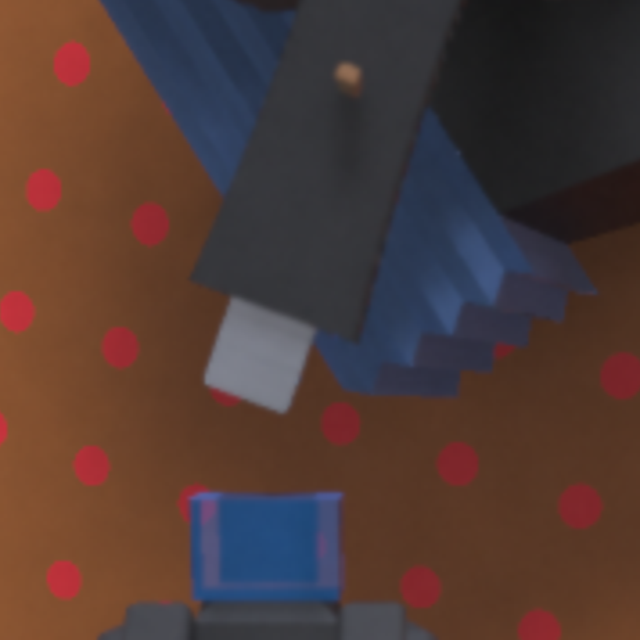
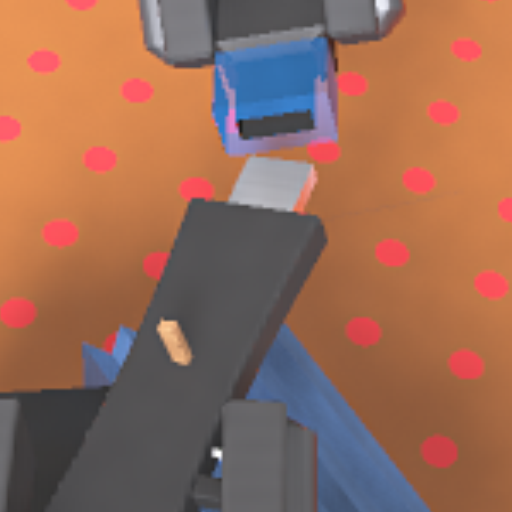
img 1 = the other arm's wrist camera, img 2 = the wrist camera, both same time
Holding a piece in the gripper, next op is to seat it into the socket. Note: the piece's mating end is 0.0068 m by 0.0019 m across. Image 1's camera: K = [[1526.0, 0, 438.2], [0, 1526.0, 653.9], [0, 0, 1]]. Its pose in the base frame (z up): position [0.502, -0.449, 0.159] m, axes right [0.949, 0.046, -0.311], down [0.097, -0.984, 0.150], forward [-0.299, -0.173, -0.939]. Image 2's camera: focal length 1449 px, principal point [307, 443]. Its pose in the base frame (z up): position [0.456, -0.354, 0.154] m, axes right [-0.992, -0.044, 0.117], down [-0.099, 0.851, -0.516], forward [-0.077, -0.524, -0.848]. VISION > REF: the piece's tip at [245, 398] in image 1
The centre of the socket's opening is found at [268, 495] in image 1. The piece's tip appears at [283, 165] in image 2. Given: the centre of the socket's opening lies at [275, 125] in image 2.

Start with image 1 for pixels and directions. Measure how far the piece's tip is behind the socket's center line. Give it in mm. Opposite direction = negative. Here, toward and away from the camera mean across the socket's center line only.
-2

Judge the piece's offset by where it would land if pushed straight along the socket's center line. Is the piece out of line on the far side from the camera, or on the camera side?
On the camera side, 2 mm.

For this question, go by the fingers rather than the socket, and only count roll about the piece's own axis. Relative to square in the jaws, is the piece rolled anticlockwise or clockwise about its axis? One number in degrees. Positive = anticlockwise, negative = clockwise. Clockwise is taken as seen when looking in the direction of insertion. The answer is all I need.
14

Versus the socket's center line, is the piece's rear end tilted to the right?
yes

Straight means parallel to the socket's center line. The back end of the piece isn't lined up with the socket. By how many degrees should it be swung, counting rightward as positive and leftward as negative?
-20°

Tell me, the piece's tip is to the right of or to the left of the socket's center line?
left

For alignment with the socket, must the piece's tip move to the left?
no

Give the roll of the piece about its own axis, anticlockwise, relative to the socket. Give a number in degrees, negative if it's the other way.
1
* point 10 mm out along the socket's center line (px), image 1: [265, 369]
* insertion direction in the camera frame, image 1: [0.00, 0.98, 0.18]
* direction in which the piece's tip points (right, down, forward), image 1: [-0.35, 0.92, 0.16]
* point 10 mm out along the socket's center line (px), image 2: [274, 199]
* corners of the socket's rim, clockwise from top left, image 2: [235, 120], [310, 109], [316, 129], [241, 140]
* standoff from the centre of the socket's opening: 8 mm
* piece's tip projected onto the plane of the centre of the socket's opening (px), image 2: [284, 108]
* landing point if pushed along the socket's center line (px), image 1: [247, 498]

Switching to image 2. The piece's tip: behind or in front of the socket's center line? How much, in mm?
in front, 2 mm

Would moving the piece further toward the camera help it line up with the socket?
No
